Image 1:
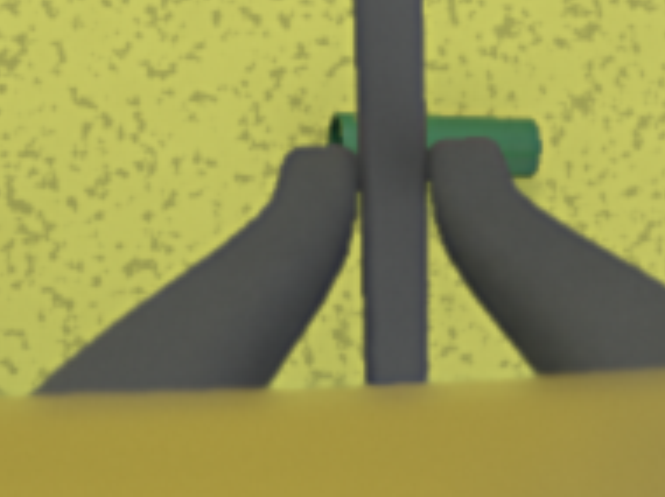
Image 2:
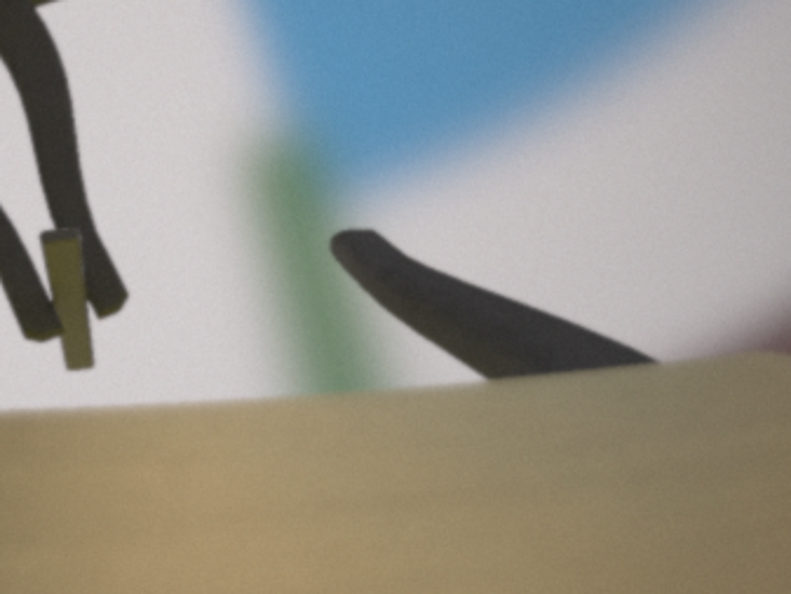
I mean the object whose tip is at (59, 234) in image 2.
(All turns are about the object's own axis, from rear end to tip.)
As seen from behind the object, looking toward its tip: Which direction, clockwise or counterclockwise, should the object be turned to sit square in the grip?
clockwise
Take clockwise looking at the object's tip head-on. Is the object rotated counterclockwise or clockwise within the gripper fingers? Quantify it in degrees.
18 deg clockwise
